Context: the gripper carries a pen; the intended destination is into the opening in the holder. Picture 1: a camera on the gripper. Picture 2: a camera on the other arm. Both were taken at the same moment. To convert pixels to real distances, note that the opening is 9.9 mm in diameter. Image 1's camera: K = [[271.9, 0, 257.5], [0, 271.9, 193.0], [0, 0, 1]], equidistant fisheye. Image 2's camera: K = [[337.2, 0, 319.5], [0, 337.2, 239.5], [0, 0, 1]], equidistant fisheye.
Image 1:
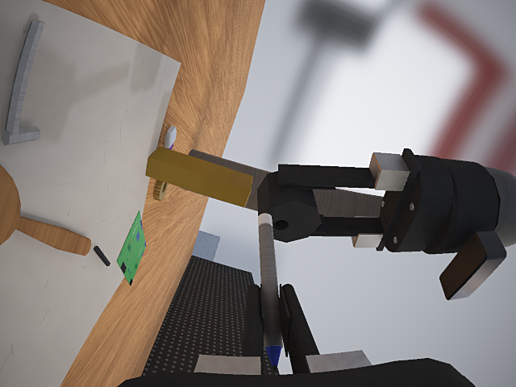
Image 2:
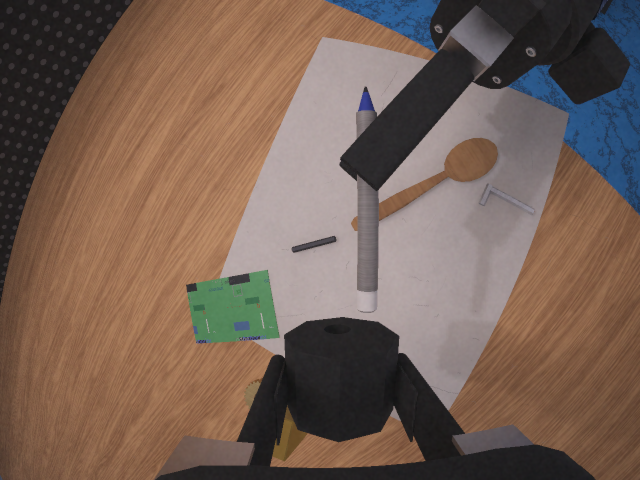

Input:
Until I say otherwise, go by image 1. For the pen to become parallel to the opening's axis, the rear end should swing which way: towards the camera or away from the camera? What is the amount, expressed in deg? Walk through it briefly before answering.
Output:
Leading end at [264, 216]
50 mm back along its center line: [269, 291]
If it were straight, that would be at [269, 291]
The difference has a component of 0.0 px away from the camera
At about 0.92 px/mm, that's 0.0 / 0.92 = 0.0 mm
Its rear end leans asin(0.0 / 50) = 0° that way
Answer: 0°

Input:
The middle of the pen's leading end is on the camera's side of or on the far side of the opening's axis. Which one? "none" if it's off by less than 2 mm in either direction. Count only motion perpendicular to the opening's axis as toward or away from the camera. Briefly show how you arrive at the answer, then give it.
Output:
Image 1: leading end at [264, 216], opening at [281, 225]
Image 2: leading end at [366, 310], opening at [337, 329]
Let g be the gap along the axis, d the offset away from image 1's camera, and s the offset to the right in image 1
s ≈ -9.6 mm
In image 1 it looks -6.2 mm out along the axis: 0.76 g + 0.65 d + 0.02 s = -6.2
In image 2 it looks 11.8 mm across the axis (right is positive): -0.99 d + 0.14 s = 11.8
Solving: g = 3.4 mm, d = -13.3 mm
Answer: camera's side

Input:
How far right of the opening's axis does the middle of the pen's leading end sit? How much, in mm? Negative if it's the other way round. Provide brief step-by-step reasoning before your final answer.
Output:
Leading end at [264, 216], opening at [281, 225]
Gap along the axis ≈ 3.5 mm
Pushed straight in, it lands at [264, 212]
Its miss has a component of 15.4 px left
Scale that way ≈ 1.6 px/mm
Offset = 15.4 / 1.6 = 9.6 mm
Answer: -9.6
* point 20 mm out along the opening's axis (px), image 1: [284, 250]
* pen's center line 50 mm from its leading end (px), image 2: [367, 184]
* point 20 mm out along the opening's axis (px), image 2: [337, 277]
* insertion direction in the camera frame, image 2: [0.01, 0.99, 0.10]
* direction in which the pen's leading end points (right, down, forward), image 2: [0.01, 0.99, 0.10]
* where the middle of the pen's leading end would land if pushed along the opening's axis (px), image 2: [366, 318]

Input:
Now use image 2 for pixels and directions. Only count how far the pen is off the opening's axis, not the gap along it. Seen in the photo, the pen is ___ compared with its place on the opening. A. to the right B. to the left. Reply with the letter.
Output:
A

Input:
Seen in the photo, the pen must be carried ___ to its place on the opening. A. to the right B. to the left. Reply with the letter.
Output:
B
